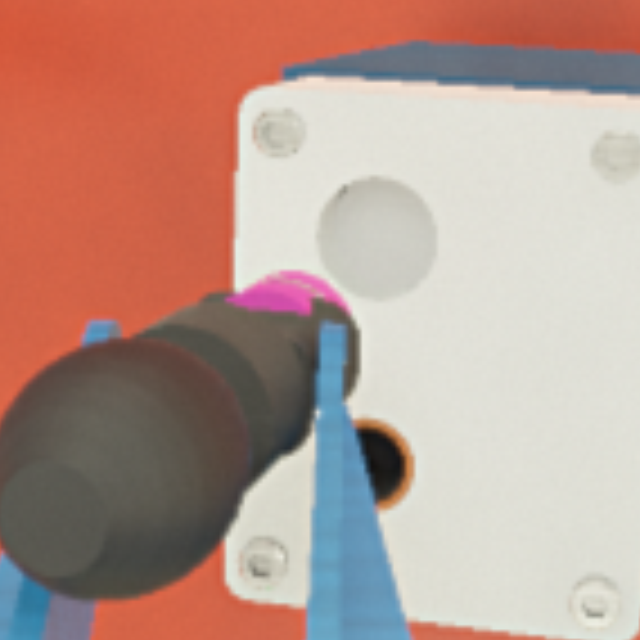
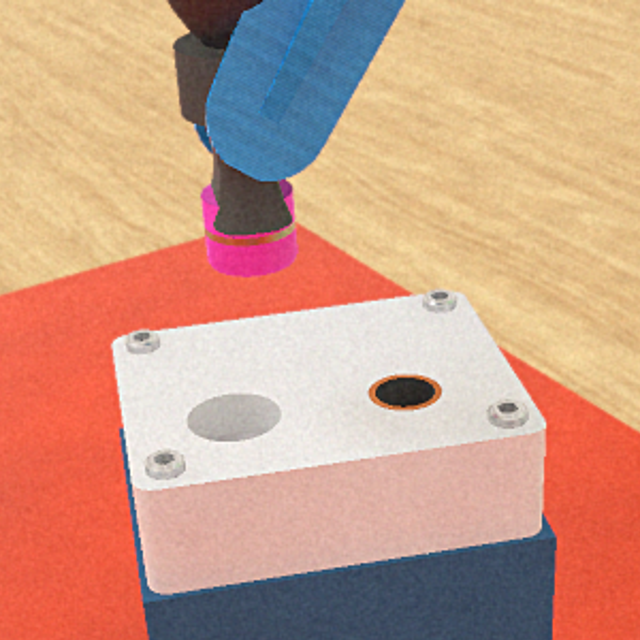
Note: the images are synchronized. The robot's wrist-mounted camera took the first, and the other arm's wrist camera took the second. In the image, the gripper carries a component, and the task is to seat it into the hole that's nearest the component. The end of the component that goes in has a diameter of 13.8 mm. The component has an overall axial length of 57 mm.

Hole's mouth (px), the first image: (376, 238)
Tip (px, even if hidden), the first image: (295, 332)
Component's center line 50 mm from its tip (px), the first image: (92, 488)
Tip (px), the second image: (252, 258)
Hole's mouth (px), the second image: (233, 416)
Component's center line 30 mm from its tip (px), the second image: (235, 61)
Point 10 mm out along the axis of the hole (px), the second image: (228, 363)
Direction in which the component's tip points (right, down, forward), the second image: [0.06, 0.82, 0.56]
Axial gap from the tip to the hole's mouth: 28.0 mm
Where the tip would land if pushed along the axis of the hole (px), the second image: (267, 416)
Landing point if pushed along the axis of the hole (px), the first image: (363, 280)
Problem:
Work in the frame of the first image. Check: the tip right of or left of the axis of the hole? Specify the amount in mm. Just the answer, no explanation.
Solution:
Left, 1.7 mm
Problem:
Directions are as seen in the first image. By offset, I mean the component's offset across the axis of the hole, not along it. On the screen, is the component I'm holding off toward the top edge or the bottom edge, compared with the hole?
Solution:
bottom
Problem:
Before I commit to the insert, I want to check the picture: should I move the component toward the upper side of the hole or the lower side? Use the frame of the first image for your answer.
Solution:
Move it toward the upper side in the picture.
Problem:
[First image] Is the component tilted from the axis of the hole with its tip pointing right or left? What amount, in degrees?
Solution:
0°
